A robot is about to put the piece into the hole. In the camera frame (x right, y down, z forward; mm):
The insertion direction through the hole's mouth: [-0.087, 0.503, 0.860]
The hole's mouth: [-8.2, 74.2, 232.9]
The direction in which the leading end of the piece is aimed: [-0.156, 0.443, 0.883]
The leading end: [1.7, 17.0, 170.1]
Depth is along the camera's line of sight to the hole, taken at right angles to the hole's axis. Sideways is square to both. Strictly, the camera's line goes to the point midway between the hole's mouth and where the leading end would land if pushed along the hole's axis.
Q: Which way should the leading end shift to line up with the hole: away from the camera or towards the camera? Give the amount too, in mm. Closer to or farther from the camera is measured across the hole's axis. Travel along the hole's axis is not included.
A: Towards, 17.9 mm
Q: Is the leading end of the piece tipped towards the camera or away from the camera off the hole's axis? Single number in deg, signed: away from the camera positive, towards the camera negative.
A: +2.7
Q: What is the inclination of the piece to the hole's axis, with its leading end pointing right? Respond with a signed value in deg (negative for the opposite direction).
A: -4.7
